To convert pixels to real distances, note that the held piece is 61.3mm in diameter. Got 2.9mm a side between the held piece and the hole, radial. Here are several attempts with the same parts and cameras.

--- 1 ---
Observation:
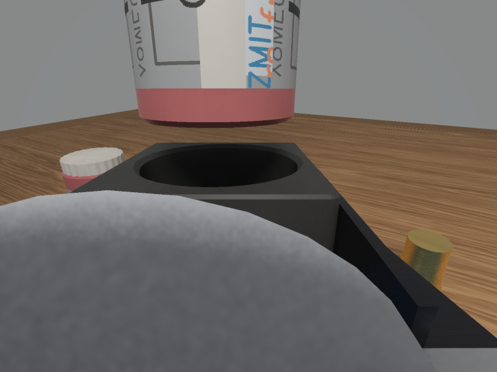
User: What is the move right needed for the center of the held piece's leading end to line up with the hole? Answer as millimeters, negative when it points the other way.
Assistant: 0
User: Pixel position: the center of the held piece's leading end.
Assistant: [219, 118]
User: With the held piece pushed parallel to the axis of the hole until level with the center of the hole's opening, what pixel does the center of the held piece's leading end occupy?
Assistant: [220, 159]

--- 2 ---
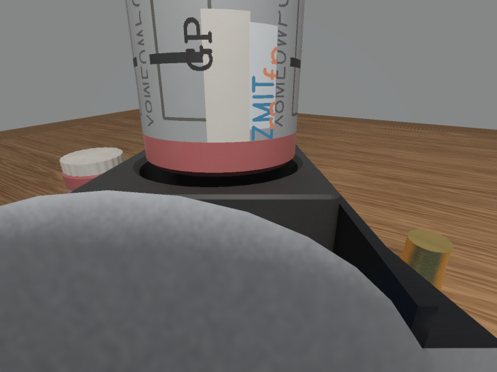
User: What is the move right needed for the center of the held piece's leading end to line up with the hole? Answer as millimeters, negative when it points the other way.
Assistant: -1
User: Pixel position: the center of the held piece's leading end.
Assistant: [222, 156]
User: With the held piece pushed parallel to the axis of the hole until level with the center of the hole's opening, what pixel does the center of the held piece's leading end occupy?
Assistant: [222, 160]

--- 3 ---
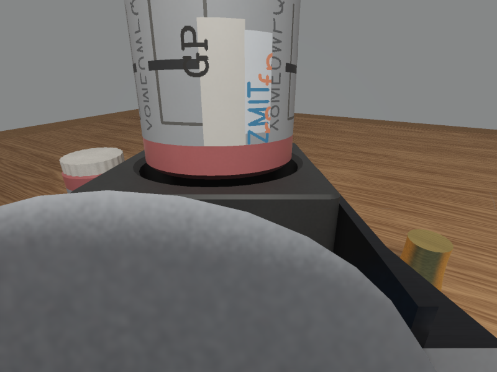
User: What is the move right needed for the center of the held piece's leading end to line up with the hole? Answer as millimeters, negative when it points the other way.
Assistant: 0
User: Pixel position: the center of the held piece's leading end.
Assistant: [220, 158]
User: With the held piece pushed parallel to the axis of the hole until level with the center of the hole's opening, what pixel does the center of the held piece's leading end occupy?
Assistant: [220, 159]

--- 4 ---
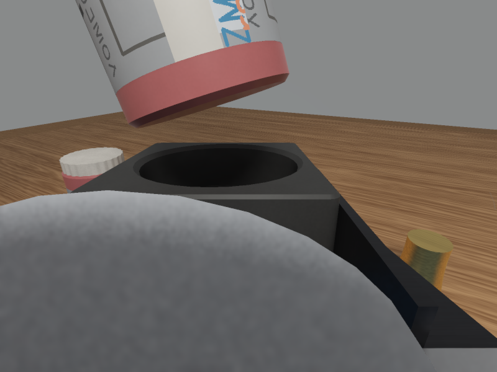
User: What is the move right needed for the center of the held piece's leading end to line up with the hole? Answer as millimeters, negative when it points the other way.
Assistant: +3
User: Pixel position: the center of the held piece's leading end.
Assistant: [211, 105]
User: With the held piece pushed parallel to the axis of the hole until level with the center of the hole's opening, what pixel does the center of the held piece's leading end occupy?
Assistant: [214, 163]

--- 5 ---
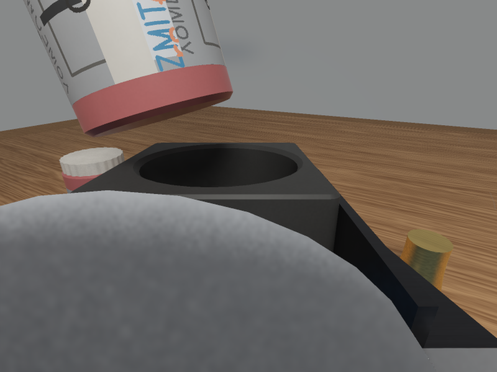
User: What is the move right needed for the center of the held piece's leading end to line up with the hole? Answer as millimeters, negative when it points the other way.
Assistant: +22
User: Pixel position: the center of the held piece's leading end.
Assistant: [165, 117]
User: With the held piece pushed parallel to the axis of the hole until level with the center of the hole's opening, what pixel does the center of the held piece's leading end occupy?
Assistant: [169, 158]

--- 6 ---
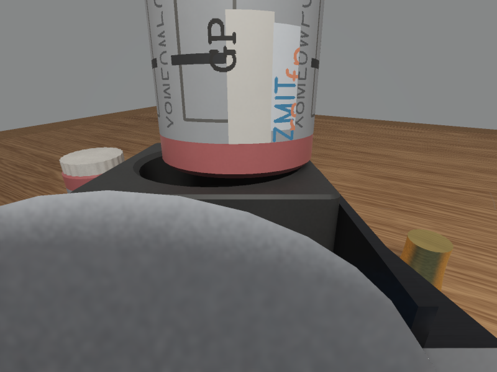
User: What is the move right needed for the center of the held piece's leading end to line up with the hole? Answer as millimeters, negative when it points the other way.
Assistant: -8
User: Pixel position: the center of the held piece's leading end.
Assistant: [237, 157]
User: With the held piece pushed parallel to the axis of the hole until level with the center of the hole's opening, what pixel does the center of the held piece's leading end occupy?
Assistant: [237, 160]

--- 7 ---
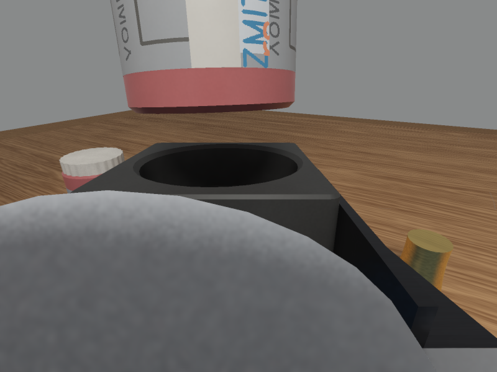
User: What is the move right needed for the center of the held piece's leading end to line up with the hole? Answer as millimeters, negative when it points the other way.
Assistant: +2
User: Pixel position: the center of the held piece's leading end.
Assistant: [214, 108]
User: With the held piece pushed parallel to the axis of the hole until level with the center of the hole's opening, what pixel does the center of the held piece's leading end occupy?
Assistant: [216, 162]

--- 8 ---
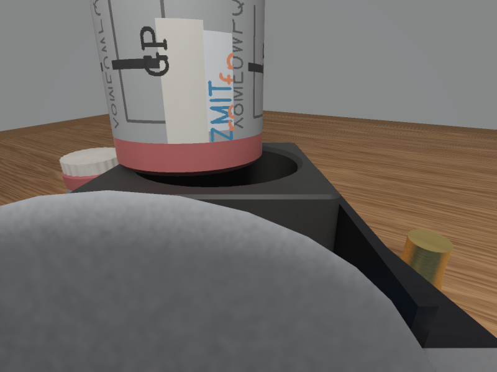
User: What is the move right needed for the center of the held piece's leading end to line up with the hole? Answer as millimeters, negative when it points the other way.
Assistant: +12
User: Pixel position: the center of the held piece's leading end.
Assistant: [193, 156]
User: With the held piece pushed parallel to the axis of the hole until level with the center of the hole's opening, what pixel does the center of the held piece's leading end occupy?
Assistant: [193, 157]
